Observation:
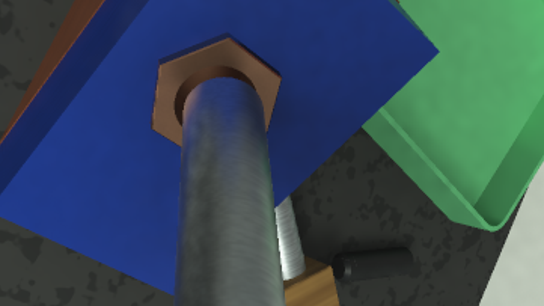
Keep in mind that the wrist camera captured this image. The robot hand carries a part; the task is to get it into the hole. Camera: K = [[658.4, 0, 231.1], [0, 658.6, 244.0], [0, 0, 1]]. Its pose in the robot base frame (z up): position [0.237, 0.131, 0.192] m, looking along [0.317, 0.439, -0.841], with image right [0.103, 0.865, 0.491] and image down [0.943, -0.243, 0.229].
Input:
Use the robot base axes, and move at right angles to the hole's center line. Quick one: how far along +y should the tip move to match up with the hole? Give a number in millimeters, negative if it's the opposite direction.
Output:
1
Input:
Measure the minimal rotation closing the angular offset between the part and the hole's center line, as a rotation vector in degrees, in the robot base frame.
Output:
[-7, -1, 3]
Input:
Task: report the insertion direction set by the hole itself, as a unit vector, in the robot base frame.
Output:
[-0.42, 0.34, -0.84]
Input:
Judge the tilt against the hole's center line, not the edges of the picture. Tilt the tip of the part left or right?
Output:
Left
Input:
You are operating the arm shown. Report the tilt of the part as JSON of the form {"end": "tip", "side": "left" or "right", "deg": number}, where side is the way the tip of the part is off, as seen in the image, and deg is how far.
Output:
{"end": "tip", "side": "right", "deg": 8}
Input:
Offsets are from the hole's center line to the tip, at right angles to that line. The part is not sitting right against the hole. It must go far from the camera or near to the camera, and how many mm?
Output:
Far from the camera, by 5 mm.
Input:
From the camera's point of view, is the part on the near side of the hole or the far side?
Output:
The near side.
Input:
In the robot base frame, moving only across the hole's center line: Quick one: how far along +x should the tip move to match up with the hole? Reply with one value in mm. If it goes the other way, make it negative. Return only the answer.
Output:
5
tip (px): (223, 113)
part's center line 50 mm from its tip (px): (227, 244)
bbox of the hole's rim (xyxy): [174, 65, 257, 140]
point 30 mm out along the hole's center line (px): (234, 166)
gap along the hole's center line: 13 mm
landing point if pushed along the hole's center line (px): (216, 87)
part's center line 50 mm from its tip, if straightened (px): (261, 240)
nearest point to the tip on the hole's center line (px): (223, 130)
